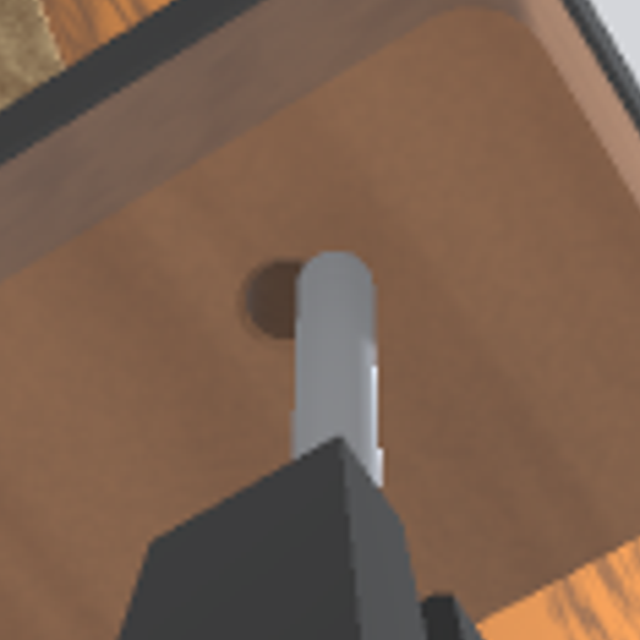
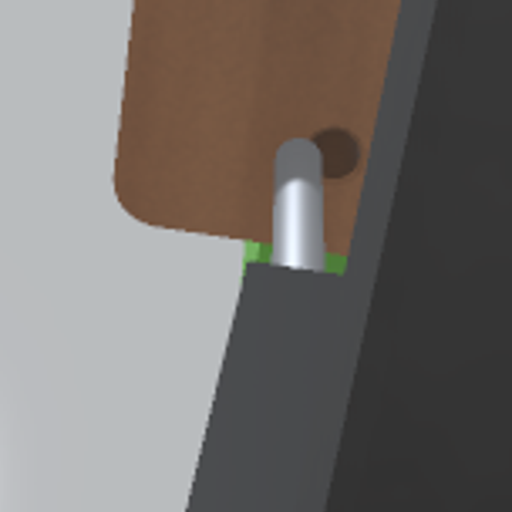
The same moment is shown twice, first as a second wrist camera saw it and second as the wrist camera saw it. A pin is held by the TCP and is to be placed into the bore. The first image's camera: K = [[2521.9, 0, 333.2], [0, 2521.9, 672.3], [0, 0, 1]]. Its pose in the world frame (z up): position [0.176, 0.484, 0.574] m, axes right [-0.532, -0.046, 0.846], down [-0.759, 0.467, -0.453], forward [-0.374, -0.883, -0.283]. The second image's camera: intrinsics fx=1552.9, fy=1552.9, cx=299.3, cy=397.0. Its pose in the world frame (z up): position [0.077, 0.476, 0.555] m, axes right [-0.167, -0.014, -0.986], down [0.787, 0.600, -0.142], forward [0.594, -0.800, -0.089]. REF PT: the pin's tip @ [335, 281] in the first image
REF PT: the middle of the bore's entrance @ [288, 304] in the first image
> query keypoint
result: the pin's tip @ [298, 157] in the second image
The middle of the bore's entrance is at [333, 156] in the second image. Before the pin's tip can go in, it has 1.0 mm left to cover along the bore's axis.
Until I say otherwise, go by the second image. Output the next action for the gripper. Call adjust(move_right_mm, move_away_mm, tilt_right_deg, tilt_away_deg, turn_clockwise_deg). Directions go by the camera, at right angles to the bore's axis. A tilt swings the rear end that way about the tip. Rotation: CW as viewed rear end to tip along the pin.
adjust(3.1, 0.5, 0, 0, 0)
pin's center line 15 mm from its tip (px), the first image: [335, 405]
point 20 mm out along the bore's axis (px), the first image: [281, 476]
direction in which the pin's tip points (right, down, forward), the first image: [0.00, -0.53, 0.85]
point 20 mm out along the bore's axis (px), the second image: [338, 260]
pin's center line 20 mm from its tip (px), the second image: [298, 262]
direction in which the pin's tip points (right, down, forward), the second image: [0.00, -0.53, 0.85]
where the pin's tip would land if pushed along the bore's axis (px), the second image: [298, 152]
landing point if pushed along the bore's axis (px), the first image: [335, 274]

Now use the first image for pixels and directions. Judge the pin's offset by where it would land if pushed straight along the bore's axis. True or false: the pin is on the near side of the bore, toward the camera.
True
